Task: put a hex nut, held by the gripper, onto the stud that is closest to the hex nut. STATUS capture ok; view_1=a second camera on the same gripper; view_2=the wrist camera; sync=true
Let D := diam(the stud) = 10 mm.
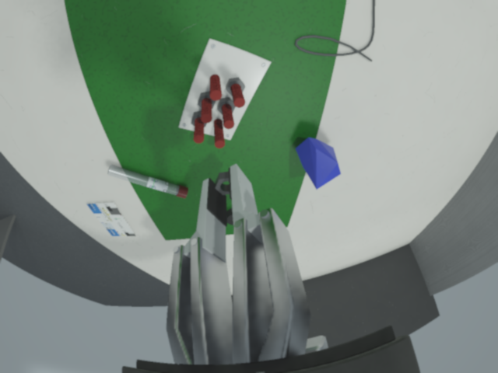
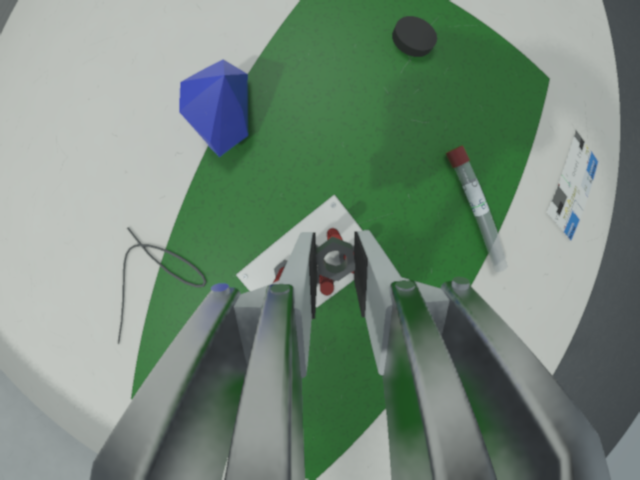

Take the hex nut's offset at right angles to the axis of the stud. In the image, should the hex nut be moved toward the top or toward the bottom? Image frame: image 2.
Bottom

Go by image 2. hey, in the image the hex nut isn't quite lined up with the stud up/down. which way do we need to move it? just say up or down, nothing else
down

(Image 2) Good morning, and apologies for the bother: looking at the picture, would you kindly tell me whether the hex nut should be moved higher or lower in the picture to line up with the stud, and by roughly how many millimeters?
Lower, by 1.1 mm

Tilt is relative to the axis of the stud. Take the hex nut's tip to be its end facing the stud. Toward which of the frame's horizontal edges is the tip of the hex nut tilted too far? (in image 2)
Toward the top edge

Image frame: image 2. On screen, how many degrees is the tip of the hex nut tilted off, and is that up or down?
9°, up

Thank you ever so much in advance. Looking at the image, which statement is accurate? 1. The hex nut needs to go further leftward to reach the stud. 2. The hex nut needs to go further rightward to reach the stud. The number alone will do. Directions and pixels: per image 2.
2
